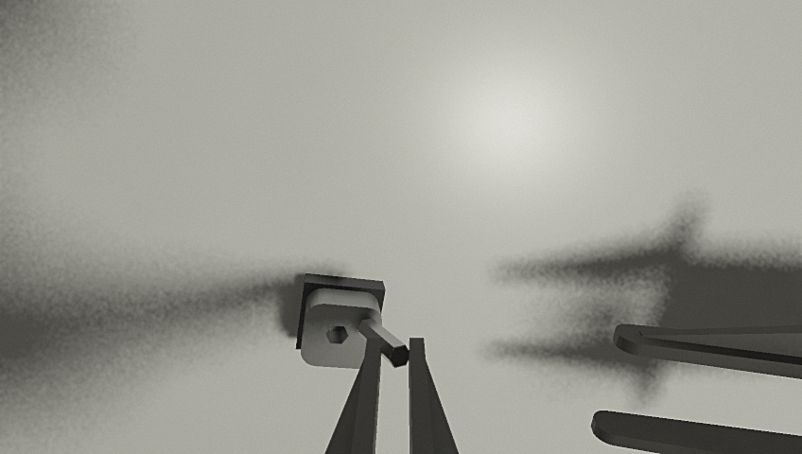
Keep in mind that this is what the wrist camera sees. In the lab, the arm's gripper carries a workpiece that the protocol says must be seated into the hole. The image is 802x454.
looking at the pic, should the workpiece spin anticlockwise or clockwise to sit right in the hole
clockwise

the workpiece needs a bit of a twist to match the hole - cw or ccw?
cw

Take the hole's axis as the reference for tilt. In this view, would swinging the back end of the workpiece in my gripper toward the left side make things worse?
No

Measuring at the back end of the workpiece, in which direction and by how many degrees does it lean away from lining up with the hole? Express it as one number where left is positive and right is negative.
-16°

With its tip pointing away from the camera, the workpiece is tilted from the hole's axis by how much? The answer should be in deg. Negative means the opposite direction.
9

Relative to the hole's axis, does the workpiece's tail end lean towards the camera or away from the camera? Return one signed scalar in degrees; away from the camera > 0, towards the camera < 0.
-9

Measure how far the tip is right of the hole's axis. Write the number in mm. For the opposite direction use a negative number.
12.1

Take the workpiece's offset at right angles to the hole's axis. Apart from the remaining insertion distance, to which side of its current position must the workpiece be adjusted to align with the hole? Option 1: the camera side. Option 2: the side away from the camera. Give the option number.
2

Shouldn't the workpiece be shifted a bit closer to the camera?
No
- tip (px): [367, 328]
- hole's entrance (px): [337, 335]
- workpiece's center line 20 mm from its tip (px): [386, 345]
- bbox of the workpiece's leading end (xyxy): [357, 318, 376, 337]
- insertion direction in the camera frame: [-0.15, -0.30, 0.94]
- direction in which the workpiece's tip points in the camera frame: [-0.41, -0.10, 0.91]
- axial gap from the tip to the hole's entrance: 2.4 mm
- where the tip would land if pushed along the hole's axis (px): [366, 325]
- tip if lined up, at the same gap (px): [337, 338]
